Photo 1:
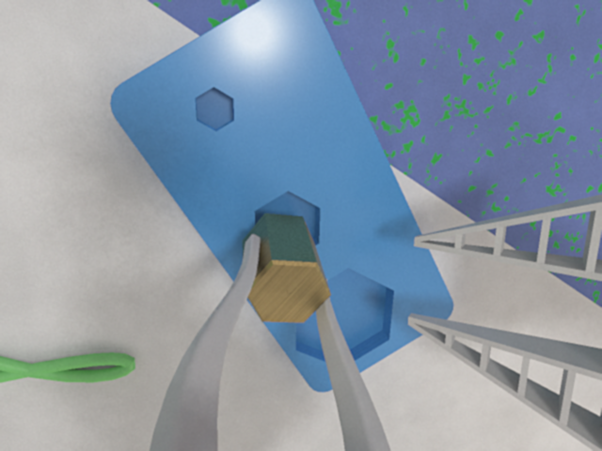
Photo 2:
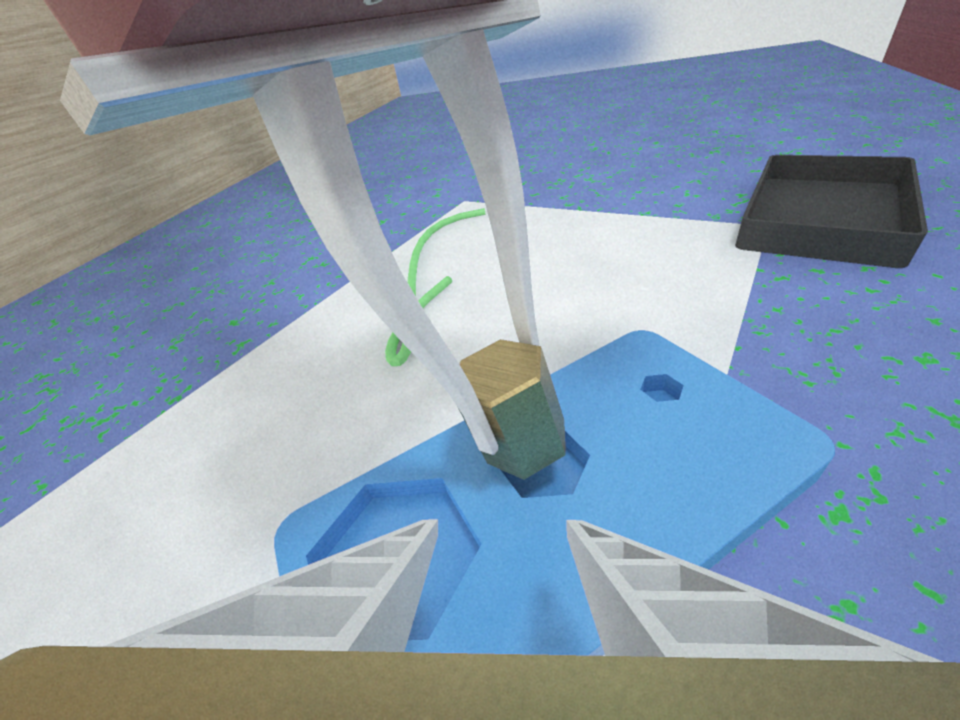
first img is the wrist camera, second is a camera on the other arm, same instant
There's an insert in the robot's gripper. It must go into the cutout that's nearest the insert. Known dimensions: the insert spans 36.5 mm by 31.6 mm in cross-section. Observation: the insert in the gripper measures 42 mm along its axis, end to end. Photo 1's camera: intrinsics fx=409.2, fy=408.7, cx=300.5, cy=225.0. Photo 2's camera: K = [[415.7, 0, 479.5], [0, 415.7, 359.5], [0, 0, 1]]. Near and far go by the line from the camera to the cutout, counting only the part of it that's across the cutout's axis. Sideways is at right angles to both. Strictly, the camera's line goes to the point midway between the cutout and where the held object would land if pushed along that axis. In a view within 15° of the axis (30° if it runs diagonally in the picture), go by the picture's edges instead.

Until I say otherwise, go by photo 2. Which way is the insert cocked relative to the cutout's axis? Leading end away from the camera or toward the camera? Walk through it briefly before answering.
Leading end at (527, 443)
30 mm back along its center line: (505, 391)
If it were straight, that would be at (520, 391)
The difference has a component of 3.1 px away from the camera
At about 1.96 px/mm, that's 3.1 / 1.96 = 1.6 mm
Its back end leans asin(1.6 / 30) = 3° that way, so its leading end points toward the camera
Final answer: toward
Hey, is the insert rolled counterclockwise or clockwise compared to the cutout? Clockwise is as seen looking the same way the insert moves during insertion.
counterclockwise
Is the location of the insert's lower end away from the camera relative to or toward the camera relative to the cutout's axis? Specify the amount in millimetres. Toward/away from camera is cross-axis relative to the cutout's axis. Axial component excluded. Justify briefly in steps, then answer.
Photo 2: leading end at (527, 443), cutout at (542, 459)
Photo 1: leading end at (279, 241), cutout at (287, 227)
Let g be the gap along the axis, d the offset away from photo 2's camera, and s the offset to the right in photo 2
s ≈ -5.5 mm
In photo 2 it looks 6.8 mm out along the axis: 0.58 g + 0.81 d + 0.02 s = 6.8
In photo 1 it looks 4.0 mm out along the axis: 0.37 g - 0.43 d - 0.83 s = 4.0
Solving: g = 4.6 mm, d = 5.3 mm
Final answer: away, 5.3 mm
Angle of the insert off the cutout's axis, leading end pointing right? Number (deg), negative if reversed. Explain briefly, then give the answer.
Leading end at (527, 443)
30 mm back along its center line: (505, 391)
If it were straight, that would be at (520, 391)
The difference has a component of 15.5 px left
At about 2.75 px/mm, that's 15.5 / 2.75 = 5.6 mm
Its back end leans asin(5.6 / 30) = 11° that way, so its leading end points right
Final answer: 11
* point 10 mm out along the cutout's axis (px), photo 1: (291, 234)
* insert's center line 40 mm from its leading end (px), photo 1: (288, 292)
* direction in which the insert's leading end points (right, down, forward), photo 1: [-0.14, -0.49, 0.86]
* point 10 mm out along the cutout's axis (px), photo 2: (541, 444)
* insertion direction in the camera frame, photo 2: [0.15, 0.75, 0.65]
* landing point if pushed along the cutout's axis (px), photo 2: (527, 450)
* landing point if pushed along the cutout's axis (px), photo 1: (277, 238)
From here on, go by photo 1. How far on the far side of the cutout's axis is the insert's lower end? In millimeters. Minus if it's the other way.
2.8
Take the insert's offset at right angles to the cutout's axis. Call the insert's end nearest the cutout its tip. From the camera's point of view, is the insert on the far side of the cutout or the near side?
The far side
